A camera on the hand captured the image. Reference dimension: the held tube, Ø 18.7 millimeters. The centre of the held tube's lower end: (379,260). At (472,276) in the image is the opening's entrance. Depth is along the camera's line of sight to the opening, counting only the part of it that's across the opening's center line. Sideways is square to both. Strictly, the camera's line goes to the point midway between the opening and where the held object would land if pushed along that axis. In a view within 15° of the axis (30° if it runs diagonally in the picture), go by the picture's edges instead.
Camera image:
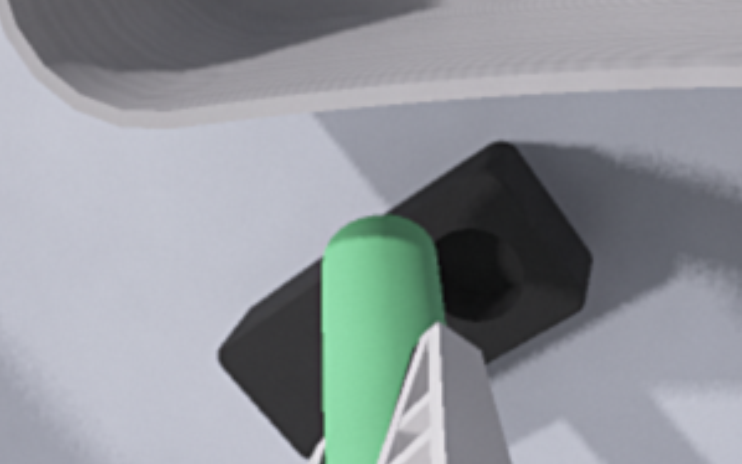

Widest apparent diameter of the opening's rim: 103 px
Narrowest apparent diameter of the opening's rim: 91 px
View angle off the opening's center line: 27°
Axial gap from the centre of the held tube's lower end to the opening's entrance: 17 mm
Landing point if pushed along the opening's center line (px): (404,221)
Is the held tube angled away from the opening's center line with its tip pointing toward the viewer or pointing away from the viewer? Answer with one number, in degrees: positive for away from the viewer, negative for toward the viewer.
-6
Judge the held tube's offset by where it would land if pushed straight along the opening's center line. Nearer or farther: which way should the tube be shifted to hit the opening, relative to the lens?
Farther
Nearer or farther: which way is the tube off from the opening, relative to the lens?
Nearer
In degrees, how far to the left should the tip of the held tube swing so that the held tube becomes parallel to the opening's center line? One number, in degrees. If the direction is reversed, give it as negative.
-21
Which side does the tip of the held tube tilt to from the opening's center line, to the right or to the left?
Left
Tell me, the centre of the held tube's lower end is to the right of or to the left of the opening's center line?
Left
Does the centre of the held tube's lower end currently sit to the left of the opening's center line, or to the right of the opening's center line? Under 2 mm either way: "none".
Left
